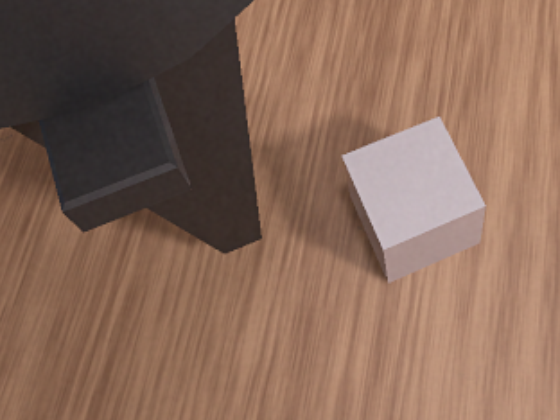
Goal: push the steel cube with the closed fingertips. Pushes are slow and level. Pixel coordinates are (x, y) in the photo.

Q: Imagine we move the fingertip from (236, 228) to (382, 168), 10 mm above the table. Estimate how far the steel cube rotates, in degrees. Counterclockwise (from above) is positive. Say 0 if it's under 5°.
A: -28
